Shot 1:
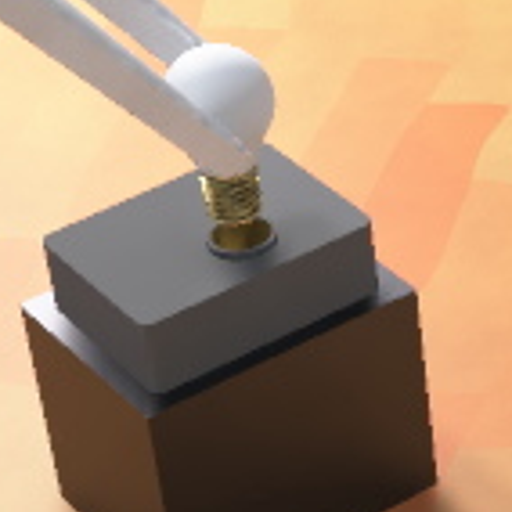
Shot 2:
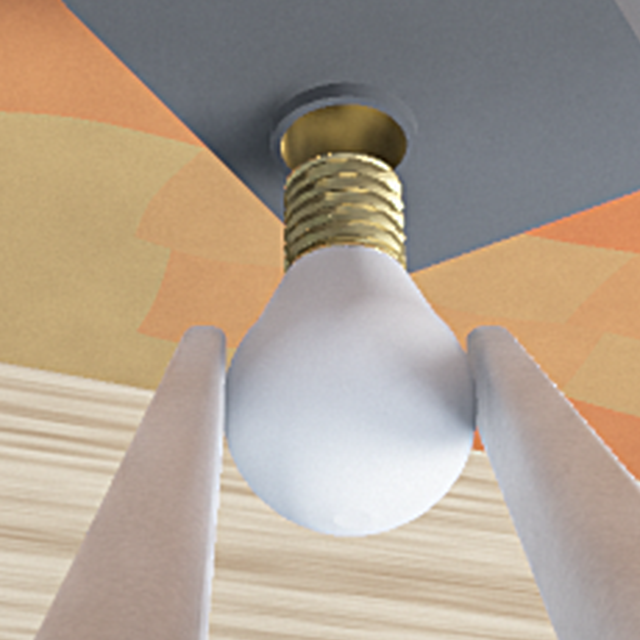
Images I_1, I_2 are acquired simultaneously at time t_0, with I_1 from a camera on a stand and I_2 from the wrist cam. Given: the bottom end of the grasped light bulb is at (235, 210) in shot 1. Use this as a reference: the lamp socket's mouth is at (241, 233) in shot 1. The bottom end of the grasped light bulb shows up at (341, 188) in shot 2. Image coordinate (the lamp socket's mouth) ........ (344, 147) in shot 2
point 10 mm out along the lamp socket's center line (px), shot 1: (236, 198)
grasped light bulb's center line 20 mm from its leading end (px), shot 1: (223, 140)
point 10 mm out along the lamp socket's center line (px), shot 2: (346, 212)
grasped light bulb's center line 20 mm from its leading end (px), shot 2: (346, 327)
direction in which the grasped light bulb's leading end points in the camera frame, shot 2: [0.00, -0.84, 0.55]
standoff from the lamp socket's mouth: 6.8 mm
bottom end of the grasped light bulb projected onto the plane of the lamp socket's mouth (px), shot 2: (340, 144)
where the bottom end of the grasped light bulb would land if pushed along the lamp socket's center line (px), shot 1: (239, 234)

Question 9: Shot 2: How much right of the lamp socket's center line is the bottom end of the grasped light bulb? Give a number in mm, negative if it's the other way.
-0.4
